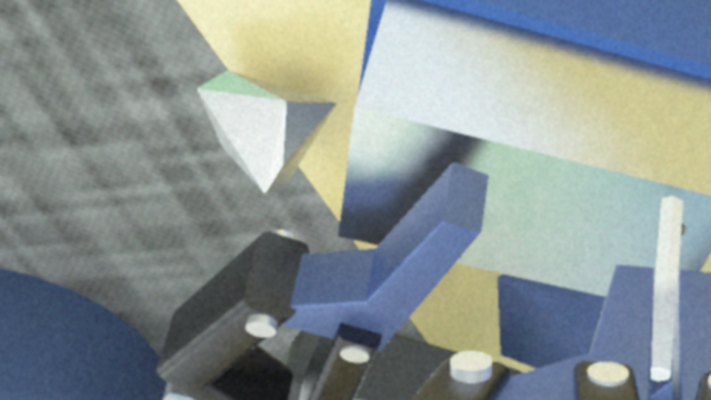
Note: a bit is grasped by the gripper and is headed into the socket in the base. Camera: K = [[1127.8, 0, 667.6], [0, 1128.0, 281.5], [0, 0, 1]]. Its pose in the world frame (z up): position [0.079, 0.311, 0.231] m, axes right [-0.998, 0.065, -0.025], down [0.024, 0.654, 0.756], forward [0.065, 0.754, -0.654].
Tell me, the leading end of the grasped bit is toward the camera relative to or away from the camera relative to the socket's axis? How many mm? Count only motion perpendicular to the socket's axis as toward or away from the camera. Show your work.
Tip at (672, 202), socket at (674, 228)
Gap along the axis ≈ 2.1 mm
Pushed straight in, it lands at (672, 192)
Its miss has a component of 36.3 px toward the camera
Scale that way ≈ 4.17 px/mm
Offset = 36.3 / 4.17 = 8.7 mm
Final answer: 8.7 mm toward
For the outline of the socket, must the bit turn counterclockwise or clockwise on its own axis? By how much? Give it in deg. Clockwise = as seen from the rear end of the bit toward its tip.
13° clockwise
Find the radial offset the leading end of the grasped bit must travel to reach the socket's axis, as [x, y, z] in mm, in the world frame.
[0.3, 8.7, -0.6]
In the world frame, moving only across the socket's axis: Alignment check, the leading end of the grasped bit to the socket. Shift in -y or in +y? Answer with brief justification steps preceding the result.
Move right ≈ 0.6 mm, along [-0.99, 0.10, 0.02]
Move away from the camera ≈ 8.7 mm, along [0.10, 0.99, -0.07]
y: 0.6 × 0.1 + 8.7 × 0.99 = 8.7 mm
Final answer: +y
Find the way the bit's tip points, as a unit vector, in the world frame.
[-0.05, -0.12, -0.99]
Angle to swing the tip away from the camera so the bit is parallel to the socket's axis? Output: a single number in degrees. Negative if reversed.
+3
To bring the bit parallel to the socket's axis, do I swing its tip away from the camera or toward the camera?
away
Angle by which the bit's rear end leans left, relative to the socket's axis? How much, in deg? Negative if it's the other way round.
+1
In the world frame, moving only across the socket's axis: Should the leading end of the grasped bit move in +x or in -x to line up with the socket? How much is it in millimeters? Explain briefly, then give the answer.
Move right ≈ 0.6 mm, along [-0.99, 0.10, 0.02]
Move away from the camera ≈ 8.7 mm, along [0.10, 0.99, -0.07]
x: 0.6 × -0.99 + 8.7 × 0.1 = 0.3 mm
Final answer: 0.3 mm +x
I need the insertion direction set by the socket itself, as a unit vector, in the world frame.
[-0.03, -0.07, -1.00]
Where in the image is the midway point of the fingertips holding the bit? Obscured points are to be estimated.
(663, 301)
